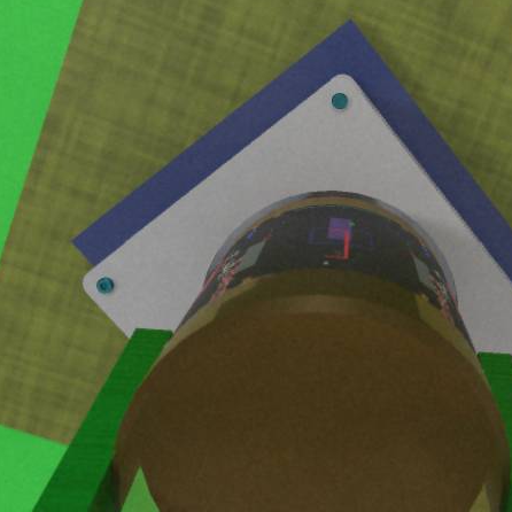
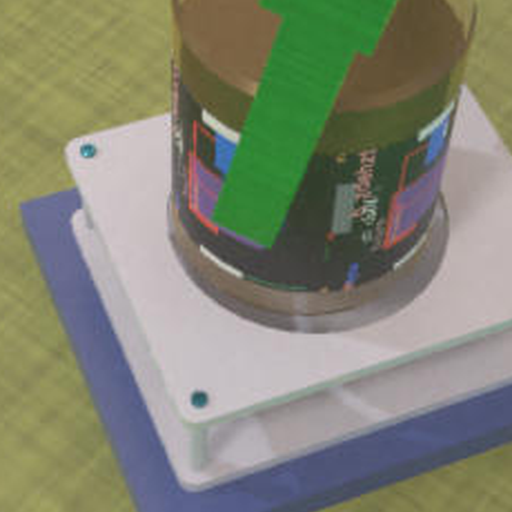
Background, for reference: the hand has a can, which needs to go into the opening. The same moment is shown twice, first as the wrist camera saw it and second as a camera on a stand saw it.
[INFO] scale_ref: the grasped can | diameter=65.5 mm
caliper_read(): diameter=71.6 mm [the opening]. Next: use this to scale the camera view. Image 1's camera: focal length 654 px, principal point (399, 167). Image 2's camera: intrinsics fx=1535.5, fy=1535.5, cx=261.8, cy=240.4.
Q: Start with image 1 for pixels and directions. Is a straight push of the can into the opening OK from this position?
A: Yes. It's lined up and straight, so push it straight in.
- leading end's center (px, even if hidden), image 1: (331, 310)
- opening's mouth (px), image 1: (330, 316)
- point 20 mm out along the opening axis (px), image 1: (327, 348)
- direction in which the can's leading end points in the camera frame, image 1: [-0.07, -0.17, 0.98]
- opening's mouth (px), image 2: (308, 216)
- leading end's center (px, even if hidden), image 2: (301, 213)
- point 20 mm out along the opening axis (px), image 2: (313, 165)
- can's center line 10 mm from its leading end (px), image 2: (304, 188)
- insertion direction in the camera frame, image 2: [-0.05, 0.60, 0.80]
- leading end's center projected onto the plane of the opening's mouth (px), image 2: (301, 213)
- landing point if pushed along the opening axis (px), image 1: (331, 310)
